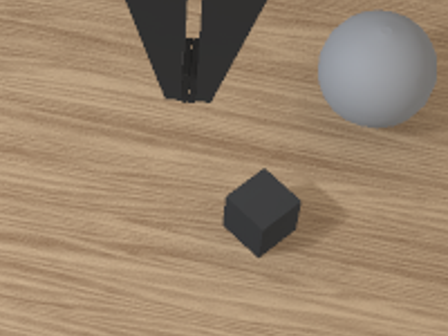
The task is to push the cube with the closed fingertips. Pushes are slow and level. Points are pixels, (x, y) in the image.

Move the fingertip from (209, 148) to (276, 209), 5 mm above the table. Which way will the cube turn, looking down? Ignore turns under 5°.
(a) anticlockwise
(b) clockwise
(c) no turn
b
